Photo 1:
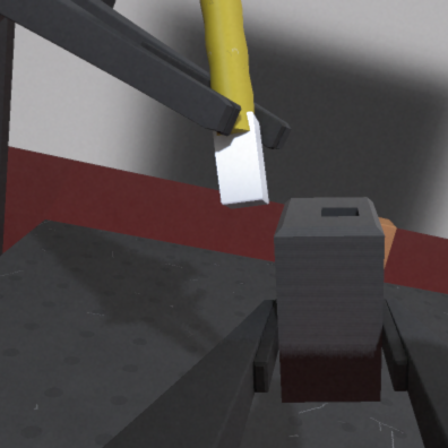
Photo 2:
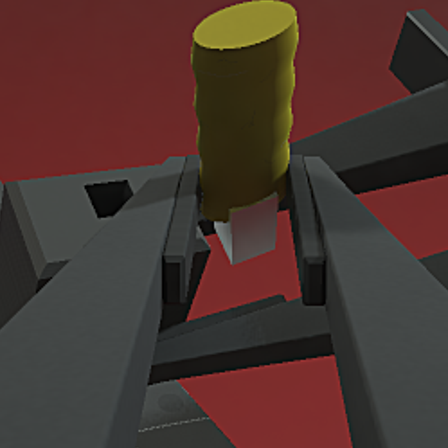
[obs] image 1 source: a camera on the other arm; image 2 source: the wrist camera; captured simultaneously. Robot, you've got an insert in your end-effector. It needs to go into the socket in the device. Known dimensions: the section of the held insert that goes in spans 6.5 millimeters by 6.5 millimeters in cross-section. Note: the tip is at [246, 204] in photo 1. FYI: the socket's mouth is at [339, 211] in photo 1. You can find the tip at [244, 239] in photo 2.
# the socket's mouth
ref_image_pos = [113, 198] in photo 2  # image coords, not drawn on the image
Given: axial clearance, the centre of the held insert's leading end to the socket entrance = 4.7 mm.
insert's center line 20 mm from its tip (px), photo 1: [231, 81]
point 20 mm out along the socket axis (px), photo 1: [339, 100]
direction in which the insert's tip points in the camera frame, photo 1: [0.12, 0.99, 0.00]
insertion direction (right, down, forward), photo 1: [0.01, 0.94, 0.34]
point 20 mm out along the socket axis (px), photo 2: [139, 92]
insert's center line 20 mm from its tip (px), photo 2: [244, 156]
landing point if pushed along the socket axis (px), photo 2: [236, 261]
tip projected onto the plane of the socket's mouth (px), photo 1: [248, 232]
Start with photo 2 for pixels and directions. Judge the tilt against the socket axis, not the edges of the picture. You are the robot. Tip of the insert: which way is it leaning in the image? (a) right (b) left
a
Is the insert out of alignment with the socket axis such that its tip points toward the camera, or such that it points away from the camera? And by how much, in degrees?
17 degrees away
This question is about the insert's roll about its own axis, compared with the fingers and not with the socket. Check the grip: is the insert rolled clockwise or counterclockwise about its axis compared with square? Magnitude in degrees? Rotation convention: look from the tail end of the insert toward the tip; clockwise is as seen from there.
24 degrees counterclockwise
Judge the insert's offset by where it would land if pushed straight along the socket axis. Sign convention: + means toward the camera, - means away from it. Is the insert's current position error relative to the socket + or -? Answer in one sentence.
The error is +.
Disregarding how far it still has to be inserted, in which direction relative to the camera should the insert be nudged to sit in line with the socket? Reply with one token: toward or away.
away
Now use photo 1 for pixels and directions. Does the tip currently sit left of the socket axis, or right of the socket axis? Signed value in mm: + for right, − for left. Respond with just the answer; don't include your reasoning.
-16.2
